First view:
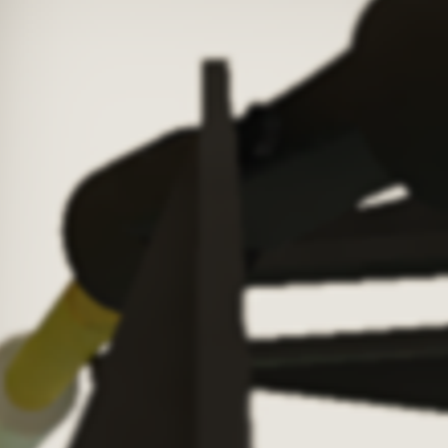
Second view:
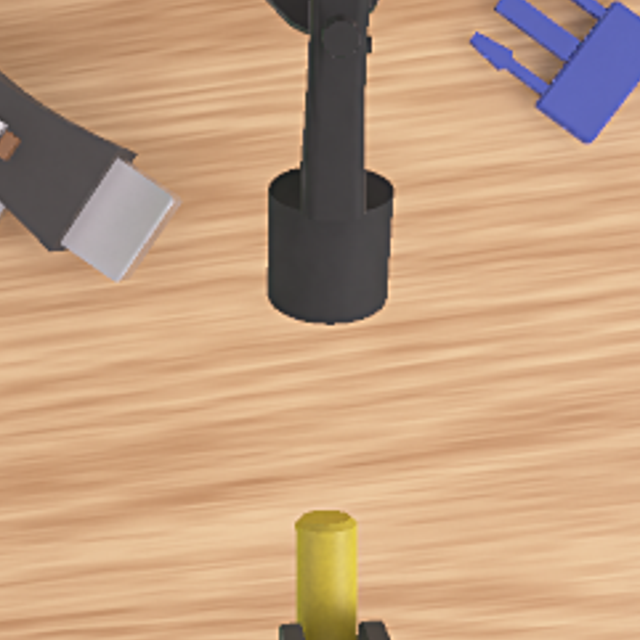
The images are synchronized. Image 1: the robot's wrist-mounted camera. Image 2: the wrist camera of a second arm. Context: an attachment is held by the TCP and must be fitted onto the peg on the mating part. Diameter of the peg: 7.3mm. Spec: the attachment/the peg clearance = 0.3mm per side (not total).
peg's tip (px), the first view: (102, 295)
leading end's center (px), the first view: (126, 238)
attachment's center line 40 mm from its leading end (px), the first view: (378, 124)
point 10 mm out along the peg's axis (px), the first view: (117, 276)
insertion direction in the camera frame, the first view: [-0.21, 0.42, 0.88]
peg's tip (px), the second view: (326, 516)
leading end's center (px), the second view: (327, 297)
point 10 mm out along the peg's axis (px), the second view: (325, 435)
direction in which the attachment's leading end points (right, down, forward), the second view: [0.01, 0.84, 0.54]
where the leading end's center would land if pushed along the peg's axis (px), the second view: (328, 512)
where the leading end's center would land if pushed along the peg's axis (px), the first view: (86, 291)
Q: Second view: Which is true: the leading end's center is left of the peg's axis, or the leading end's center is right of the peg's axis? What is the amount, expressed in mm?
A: right, 0.3 mm
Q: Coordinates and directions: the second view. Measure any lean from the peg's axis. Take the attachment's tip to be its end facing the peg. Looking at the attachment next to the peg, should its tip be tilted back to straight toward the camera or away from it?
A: Its tip should be tilted back toward the camera.
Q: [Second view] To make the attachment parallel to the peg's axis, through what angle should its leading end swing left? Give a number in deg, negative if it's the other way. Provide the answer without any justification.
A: -2
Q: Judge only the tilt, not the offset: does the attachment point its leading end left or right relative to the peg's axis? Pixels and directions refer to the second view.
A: left
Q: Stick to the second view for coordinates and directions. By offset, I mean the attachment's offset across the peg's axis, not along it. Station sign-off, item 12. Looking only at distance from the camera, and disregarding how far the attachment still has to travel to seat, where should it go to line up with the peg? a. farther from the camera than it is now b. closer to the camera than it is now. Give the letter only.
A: b
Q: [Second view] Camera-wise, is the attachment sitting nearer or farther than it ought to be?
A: farther
